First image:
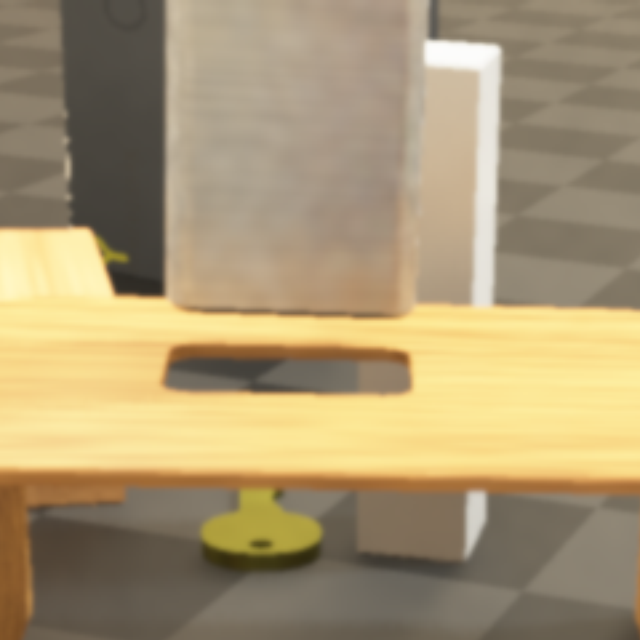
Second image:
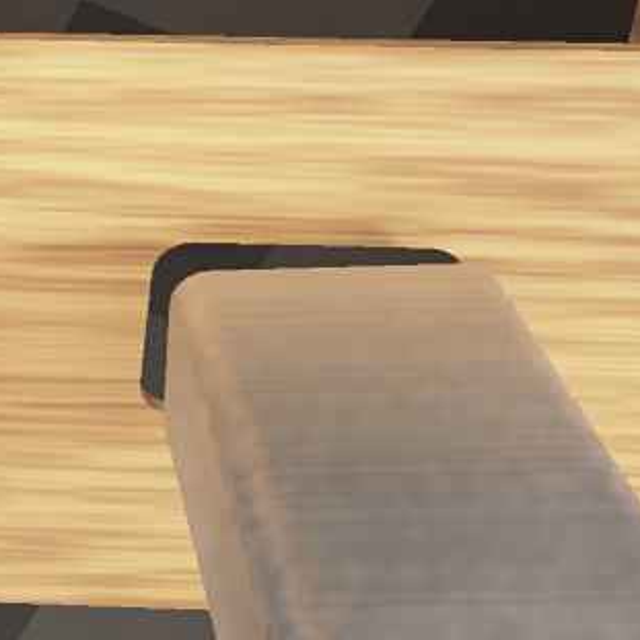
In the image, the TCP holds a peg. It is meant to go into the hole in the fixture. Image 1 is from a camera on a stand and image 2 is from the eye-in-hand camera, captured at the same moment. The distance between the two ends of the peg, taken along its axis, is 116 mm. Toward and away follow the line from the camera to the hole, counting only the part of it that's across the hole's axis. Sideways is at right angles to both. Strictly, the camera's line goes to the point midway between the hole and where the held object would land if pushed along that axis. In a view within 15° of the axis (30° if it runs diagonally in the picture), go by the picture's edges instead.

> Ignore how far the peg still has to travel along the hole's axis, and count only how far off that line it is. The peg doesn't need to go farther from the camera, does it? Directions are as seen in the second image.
Yes, it does.

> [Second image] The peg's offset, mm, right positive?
1.9 mm

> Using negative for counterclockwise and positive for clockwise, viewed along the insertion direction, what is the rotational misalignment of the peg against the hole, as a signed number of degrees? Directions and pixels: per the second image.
-3°

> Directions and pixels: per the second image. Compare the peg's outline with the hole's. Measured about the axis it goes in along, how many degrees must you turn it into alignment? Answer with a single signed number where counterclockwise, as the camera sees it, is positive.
-3 degrees

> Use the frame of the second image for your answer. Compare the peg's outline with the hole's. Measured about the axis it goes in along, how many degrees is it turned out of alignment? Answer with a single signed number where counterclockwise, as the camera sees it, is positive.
+3 degrees
